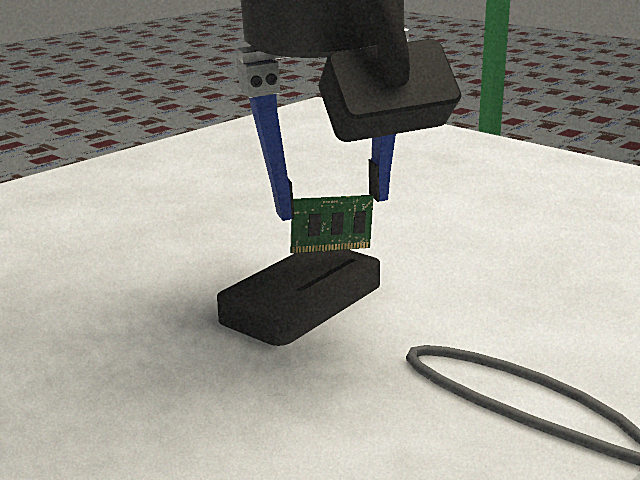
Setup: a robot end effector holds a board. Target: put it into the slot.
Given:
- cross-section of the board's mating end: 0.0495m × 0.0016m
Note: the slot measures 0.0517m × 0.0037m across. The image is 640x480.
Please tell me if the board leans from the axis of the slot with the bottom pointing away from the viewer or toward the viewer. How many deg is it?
Toward, 5°
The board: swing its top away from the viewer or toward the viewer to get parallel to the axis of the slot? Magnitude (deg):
Toward, 5°
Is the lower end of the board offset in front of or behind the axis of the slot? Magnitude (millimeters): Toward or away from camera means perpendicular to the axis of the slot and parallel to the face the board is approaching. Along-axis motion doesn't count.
Behind, 16 mm
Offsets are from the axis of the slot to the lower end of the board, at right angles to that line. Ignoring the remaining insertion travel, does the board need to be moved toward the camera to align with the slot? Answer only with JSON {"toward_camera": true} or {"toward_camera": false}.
{"toward_camera": true}
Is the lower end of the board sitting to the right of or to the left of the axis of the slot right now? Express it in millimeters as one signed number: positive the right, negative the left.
2
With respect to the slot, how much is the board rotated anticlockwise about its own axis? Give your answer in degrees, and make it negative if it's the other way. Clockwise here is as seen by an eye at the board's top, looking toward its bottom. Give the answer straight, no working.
-32
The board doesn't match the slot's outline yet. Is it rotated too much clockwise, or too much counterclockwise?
It's rotated too much clockwise.
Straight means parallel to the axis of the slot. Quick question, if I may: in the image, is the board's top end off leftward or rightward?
It is off 3° rightward.
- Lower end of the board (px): [330, 250]
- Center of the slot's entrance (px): [327, 274]
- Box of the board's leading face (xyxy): [290, 247, 369, 253]
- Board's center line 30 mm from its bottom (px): [333, 201]
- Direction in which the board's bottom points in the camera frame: [-0.05, 0.95, 0.31]
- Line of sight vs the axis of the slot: 64°
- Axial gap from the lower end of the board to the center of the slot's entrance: 8 mm
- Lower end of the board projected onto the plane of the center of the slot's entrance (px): [330, 262]
